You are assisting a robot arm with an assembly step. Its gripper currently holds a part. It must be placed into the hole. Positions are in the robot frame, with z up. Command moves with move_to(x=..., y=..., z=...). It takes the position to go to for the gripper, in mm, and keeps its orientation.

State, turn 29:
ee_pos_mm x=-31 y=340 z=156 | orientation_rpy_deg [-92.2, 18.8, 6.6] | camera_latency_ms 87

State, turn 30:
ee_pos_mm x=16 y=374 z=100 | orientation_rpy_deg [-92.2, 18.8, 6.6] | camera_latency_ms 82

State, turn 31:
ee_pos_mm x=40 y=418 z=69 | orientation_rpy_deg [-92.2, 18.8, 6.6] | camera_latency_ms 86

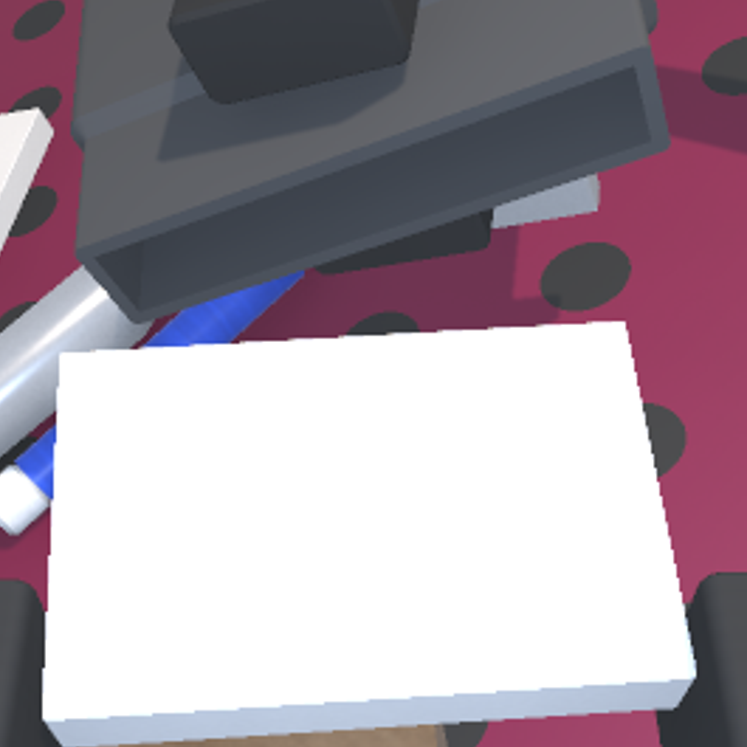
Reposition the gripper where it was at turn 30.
move_to(x=16, y=374, z=100)
